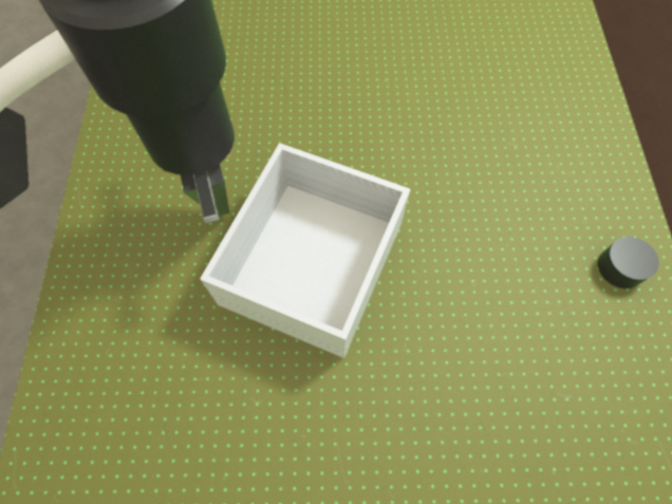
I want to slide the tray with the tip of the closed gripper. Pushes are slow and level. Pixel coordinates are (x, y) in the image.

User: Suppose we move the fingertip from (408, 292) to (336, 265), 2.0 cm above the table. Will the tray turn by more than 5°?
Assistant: No.
